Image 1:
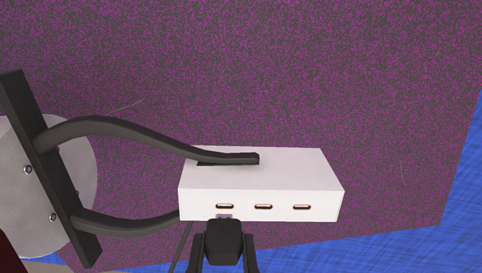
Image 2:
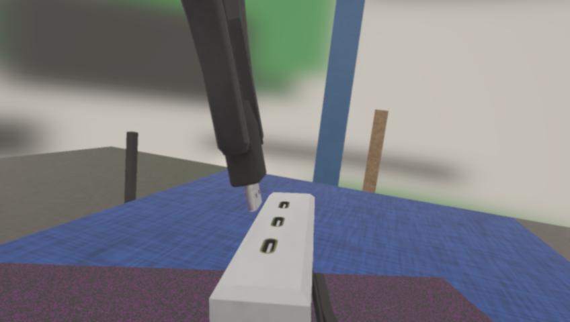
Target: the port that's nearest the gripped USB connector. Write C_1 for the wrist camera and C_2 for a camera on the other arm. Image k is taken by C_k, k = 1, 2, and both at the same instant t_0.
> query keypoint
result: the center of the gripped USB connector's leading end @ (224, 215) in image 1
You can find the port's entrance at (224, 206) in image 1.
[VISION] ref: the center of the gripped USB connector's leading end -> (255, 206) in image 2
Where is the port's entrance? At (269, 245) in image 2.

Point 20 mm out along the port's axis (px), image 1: (223, 239)
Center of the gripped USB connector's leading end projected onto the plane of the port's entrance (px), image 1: (224, 200)
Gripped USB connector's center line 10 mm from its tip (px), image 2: (247, 168)

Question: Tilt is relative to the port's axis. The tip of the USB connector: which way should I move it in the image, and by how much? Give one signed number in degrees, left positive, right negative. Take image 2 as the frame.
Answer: 11°

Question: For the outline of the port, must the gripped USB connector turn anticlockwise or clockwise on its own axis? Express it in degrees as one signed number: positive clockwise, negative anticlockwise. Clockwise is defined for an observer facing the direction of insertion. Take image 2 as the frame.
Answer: 0
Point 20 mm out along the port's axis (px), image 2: (269, 169)
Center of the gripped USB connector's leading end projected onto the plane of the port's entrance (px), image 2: (255, 244)

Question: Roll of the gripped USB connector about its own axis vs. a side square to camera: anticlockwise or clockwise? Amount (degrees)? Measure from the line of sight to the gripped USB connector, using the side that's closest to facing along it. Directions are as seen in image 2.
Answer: Clockwise, 14°
